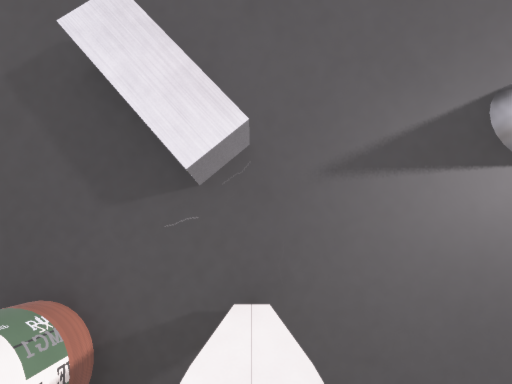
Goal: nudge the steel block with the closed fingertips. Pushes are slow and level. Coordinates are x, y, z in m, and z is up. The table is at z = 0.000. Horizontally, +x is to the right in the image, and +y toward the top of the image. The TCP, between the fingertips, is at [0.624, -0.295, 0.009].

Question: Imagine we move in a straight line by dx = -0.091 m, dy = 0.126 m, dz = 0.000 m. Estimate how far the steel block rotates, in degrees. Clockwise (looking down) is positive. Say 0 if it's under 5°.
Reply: 0
